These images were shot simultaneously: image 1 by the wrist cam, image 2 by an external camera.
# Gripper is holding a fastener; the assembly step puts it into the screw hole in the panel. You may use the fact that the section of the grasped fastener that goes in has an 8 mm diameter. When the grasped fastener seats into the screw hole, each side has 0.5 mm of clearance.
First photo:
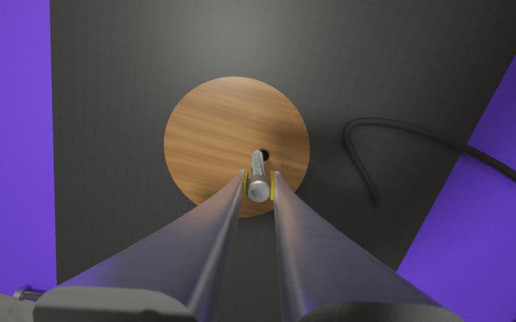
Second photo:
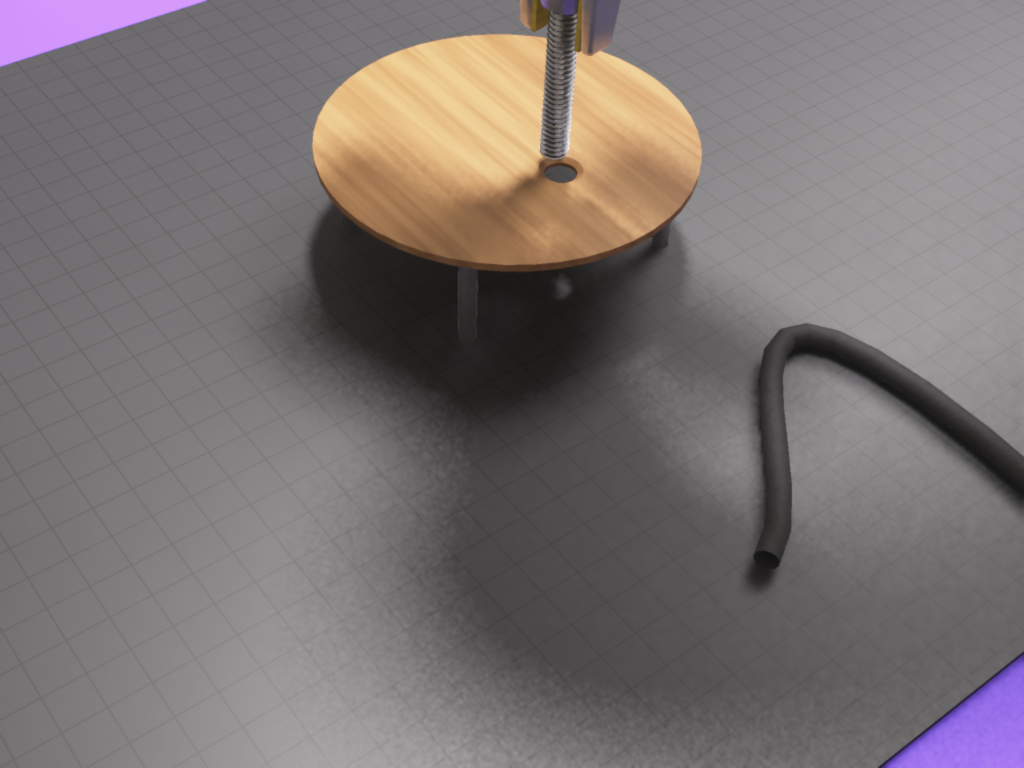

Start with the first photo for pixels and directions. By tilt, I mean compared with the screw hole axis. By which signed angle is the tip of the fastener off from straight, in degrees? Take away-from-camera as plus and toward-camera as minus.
-3°

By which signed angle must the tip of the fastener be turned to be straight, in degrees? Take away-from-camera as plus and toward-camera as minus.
+3°

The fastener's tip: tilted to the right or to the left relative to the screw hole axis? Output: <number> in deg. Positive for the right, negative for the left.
-3

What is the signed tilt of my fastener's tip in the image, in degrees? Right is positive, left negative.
-3°

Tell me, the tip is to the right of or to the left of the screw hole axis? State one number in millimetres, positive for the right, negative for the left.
-4.0

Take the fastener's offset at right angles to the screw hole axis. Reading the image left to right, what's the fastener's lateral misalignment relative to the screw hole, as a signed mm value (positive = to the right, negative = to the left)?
-4.0 mm
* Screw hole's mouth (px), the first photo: [263, 156]
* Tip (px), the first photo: [257, 155]
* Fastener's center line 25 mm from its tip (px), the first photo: [257, 169]
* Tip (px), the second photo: [553, 151]
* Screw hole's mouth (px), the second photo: [560, 169]
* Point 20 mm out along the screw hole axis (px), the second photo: [565, 106]
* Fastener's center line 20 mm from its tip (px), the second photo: [558, 91]
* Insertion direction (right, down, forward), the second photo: [-0.03, 0.70, 0.71]
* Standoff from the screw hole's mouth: 3.1 mm
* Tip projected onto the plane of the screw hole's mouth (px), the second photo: [553, 161]
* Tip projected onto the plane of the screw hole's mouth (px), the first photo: [257, 154]
